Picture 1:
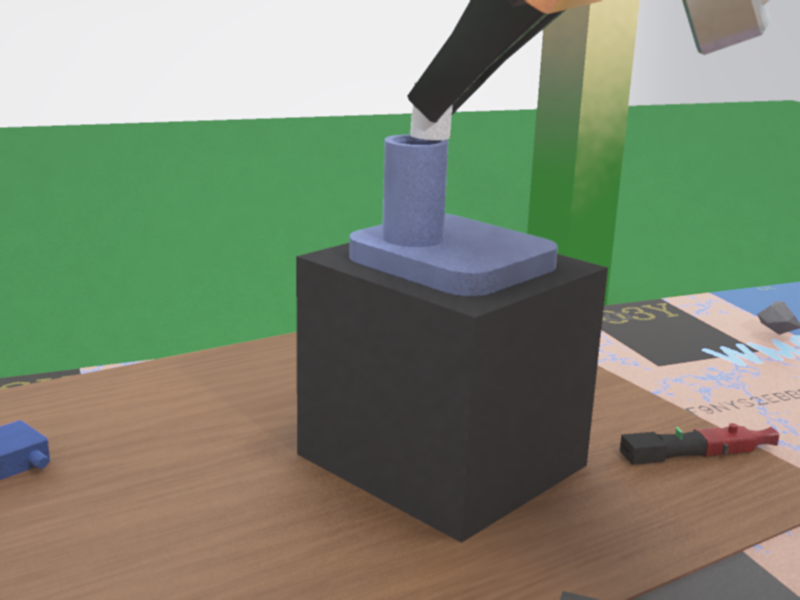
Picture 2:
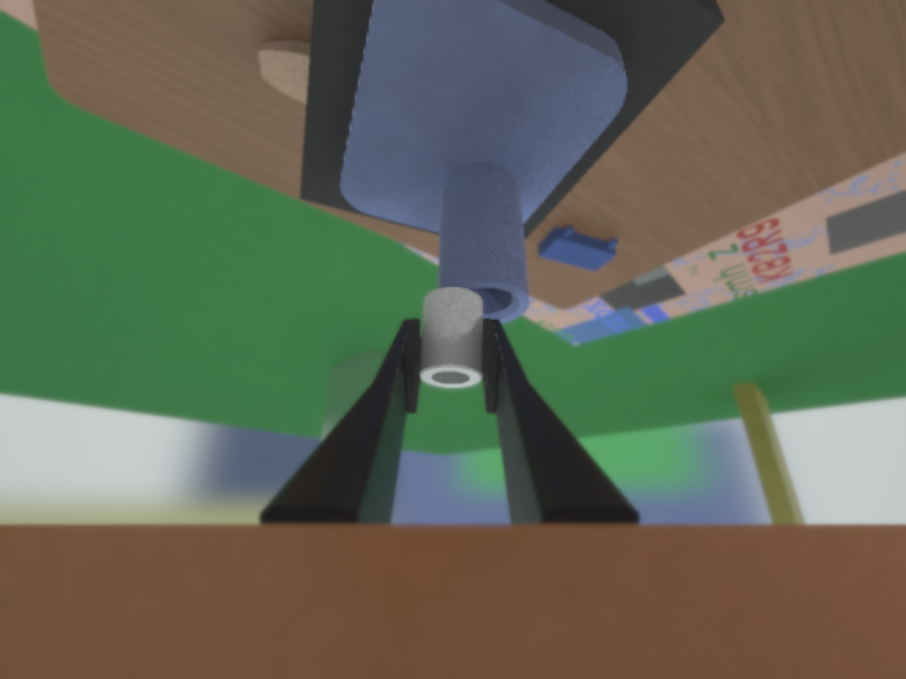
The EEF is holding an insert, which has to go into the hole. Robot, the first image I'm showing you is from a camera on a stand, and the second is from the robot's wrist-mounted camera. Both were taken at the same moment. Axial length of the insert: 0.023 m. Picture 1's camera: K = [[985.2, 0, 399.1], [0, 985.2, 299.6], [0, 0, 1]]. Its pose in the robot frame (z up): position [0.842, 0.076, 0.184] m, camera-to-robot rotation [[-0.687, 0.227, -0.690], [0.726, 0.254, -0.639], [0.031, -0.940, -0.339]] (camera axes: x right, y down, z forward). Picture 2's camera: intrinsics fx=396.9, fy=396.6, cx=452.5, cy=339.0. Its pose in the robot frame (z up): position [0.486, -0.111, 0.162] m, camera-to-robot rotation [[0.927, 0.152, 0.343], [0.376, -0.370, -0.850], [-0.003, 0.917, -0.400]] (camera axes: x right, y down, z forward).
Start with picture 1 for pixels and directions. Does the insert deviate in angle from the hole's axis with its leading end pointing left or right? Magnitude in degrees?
left, 2°

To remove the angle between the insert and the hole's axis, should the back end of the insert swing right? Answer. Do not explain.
no

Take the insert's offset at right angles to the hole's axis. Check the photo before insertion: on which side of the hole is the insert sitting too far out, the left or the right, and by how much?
The right, 5.7 mm

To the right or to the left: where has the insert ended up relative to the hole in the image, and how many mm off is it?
To the right, 5.7 mm

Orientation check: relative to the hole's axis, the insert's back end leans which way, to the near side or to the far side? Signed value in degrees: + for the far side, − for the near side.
1

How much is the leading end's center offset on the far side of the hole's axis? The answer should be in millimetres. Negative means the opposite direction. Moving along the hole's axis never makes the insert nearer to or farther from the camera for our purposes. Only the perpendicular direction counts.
7.4

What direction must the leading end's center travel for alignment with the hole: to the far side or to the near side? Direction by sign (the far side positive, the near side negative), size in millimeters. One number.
-7.4
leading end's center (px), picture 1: (429,136)
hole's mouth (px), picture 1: (416,140)
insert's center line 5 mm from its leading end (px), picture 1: (430,124)
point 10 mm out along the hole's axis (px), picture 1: (417,116)
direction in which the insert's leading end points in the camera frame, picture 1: [-0.07, 0.94, 0.32]
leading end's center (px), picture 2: (453,303)
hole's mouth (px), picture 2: (483,306)
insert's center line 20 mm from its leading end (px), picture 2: (451,367)
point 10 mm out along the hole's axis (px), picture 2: (484,337)
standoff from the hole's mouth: 0.5 mm
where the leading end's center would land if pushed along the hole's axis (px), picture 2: (453,301)
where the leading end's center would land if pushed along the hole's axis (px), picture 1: (429,137)

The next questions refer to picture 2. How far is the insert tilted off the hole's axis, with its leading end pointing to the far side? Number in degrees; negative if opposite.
2

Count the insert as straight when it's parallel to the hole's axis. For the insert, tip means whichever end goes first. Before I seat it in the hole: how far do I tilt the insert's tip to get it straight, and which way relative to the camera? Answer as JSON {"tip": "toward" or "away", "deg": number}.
{"tip": "toward", "deg": 2}
